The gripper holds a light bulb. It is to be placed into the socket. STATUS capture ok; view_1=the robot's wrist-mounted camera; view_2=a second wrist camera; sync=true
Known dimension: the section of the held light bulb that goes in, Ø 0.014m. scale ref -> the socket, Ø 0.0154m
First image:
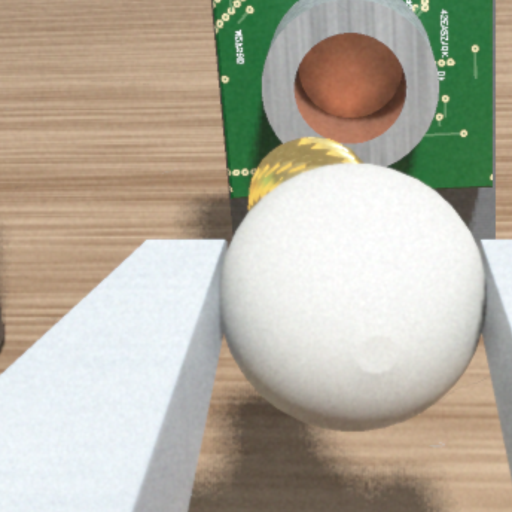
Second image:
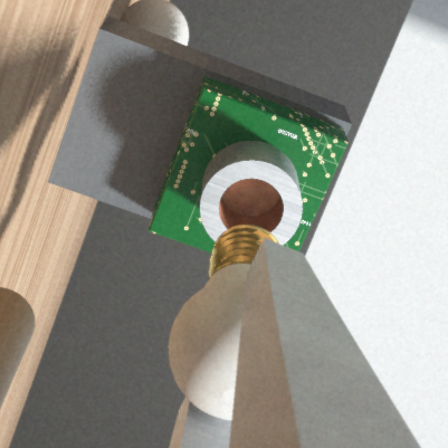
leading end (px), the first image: x=309, y=195
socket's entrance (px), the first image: x=350, y=89
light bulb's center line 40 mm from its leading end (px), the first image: x=375, y=351
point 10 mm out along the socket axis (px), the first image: x=350, y=107
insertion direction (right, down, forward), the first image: [0.00, -0.39, 0.92]
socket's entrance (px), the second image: x=251, y=208
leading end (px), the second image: x=247, y=252
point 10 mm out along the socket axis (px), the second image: x=251, y=225
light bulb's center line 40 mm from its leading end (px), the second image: x=233, y=394
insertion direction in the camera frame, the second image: [0.00, -0.34, 0.94]
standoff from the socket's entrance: 35.9 mm
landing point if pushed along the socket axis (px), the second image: x=246, y=187
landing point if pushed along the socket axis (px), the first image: x=318, y=112

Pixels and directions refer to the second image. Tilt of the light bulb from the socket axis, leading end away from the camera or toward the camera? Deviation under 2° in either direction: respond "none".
toward

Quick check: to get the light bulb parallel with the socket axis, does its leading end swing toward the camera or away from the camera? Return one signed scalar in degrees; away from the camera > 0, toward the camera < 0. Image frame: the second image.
9

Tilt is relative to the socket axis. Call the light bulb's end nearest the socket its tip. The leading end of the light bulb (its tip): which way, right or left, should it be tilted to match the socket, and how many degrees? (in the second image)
Left, 4°

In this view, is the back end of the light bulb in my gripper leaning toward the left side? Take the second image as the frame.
Yes

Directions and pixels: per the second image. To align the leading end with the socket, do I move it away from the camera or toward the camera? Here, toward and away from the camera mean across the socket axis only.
away

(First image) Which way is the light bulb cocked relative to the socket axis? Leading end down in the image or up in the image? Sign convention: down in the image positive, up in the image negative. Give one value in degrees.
0

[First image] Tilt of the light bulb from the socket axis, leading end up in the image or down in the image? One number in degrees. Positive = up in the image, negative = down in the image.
0

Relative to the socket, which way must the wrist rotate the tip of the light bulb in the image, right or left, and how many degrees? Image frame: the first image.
Right, 9 degrees

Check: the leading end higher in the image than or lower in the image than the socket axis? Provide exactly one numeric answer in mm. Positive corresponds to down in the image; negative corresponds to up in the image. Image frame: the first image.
3.3

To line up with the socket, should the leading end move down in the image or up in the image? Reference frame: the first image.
up
